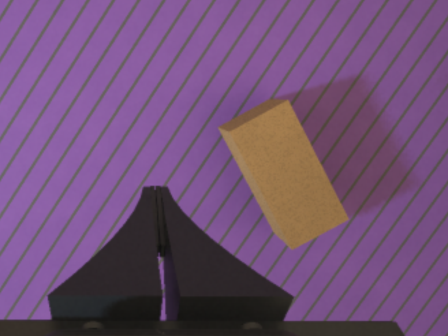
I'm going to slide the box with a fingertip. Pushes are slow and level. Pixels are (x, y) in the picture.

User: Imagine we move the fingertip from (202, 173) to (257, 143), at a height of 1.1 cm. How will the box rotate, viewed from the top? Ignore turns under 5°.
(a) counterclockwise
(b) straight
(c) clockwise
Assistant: c
